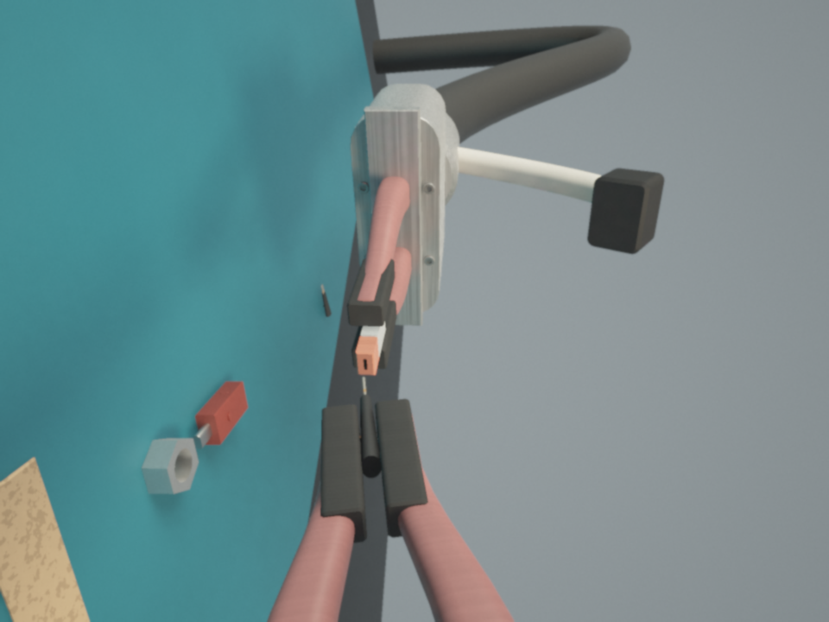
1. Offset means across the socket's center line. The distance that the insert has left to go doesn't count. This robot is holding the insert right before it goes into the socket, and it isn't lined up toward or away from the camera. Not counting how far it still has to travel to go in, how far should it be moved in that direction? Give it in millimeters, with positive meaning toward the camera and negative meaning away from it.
-6 mm
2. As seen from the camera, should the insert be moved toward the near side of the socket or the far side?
far
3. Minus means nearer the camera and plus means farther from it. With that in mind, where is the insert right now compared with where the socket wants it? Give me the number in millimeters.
-6 mm
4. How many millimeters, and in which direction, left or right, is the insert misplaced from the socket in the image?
1 mm, right
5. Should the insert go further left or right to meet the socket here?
left
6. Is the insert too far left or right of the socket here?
right
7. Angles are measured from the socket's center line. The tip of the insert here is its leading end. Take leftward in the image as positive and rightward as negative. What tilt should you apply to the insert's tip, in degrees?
-12°
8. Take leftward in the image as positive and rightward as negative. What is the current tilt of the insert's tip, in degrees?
12°
